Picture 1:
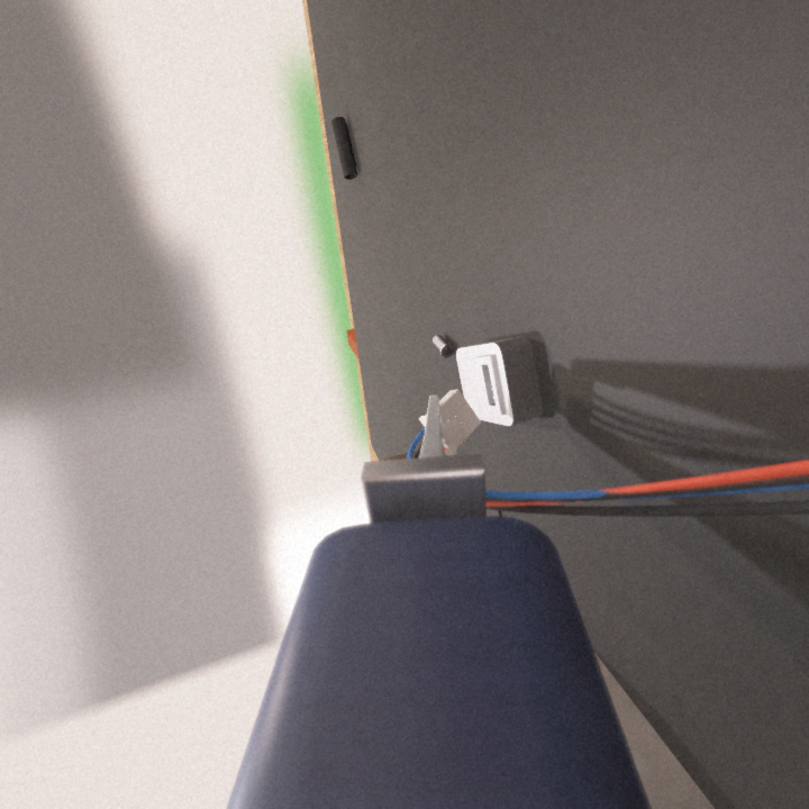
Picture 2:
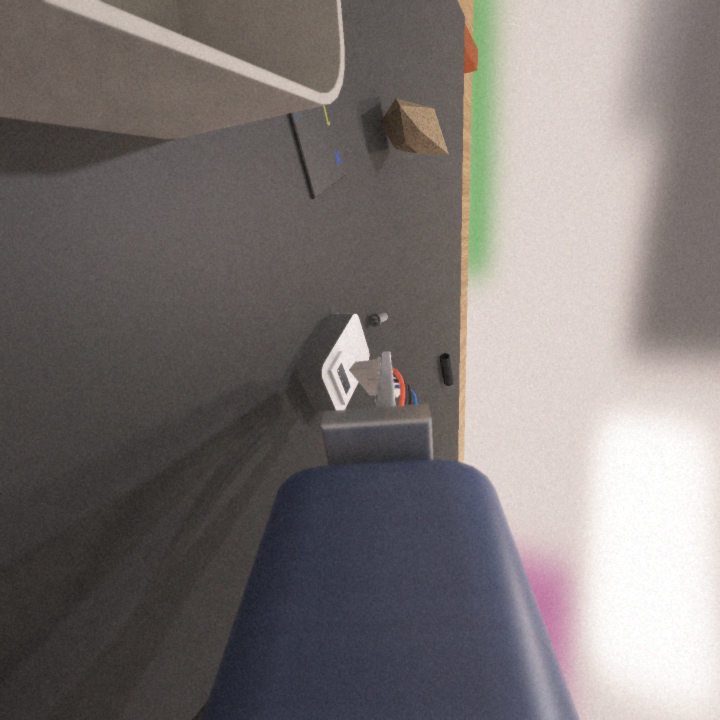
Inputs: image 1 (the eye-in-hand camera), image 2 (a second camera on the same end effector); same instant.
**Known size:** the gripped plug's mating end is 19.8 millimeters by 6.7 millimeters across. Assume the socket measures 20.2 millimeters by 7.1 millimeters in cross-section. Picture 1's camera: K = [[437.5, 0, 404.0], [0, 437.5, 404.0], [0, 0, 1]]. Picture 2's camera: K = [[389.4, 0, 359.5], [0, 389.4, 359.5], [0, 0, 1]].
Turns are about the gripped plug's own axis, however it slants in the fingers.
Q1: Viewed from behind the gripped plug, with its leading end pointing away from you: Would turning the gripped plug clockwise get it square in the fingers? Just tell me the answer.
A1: Yes

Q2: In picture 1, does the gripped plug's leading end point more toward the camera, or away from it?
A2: Away

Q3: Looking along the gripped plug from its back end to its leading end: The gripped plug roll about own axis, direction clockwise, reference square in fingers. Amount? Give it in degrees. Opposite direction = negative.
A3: -22

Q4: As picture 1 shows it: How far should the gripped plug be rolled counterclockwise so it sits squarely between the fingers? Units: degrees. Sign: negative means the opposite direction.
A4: -22
